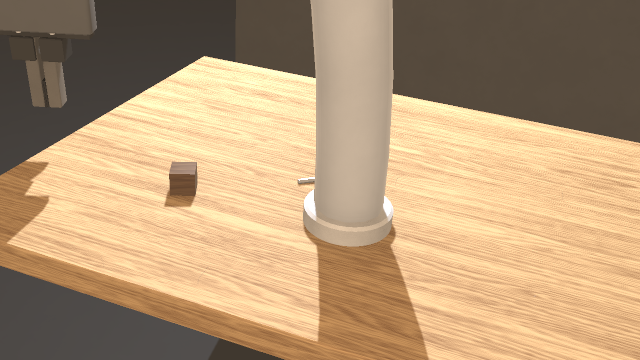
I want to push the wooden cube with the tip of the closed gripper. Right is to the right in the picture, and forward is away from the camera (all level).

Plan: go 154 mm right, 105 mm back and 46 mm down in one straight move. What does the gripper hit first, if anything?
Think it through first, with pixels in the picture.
Path of the gripper's tip: (50, 103) to (173, 196)
Height above the table: 55 mm to 10 mm
After 163 mm, a finger hits the wooden cube at (169, 170).
Answer: The wooden cube
